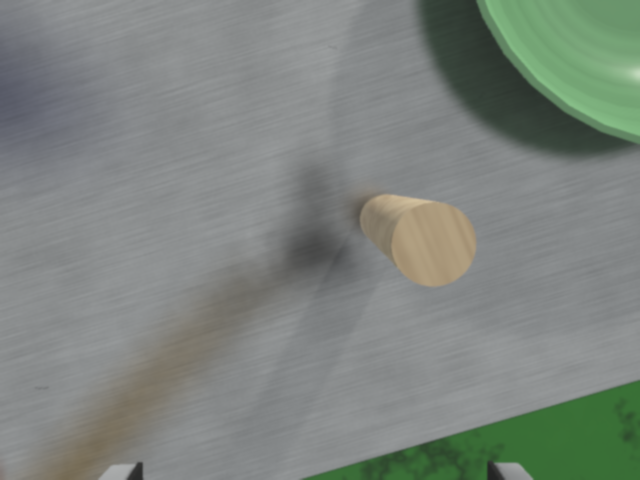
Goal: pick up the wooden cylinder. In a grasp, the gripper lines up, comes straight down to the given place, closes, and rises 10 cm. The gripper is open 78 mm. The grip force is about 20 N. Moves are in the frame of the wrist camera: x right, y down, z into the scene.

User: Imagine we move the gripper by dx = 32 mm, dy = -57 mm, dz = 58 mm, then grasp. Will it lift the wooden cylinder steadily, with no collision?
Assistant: Yes

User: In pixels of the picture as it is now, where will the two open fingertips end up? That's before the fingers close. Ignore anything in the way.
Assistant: [296, 230] and [534, 230]
